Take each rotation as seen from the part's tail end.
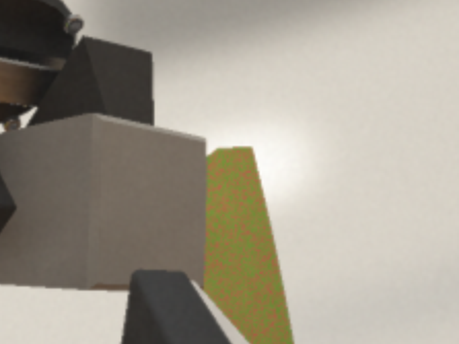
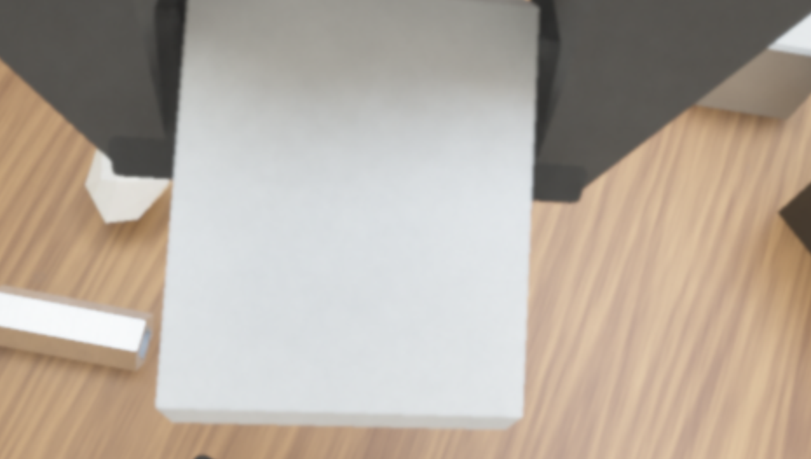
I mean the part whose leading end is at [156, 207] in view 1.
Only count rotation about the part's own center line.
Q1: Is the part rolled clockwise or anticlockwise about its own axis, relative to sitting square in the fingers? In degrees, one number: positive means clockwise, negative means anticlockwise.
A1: -2
